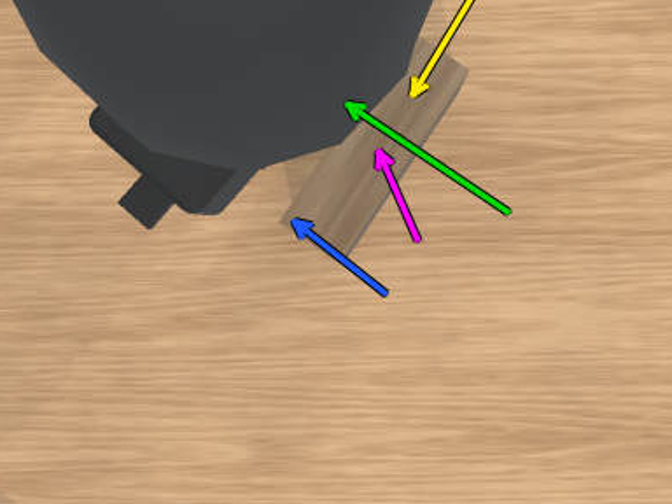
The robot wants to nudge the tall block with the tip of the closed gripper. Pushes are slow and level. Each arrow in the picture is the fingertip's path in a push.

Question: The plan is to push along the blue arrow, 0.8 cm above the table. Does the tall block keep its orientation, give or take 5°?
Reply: No.
